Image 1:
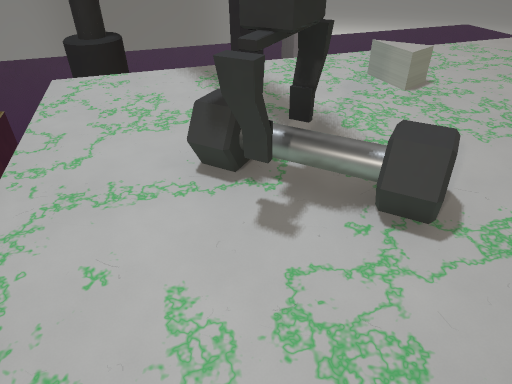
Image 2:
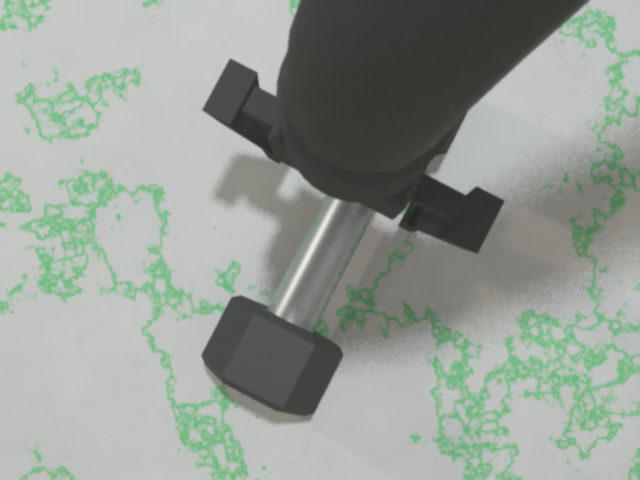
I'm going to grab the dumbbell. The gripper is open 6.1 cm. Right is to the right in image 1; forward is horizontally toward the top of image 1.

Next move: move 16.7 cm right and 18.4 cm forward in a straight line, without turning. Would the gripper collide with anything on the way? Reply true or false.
true
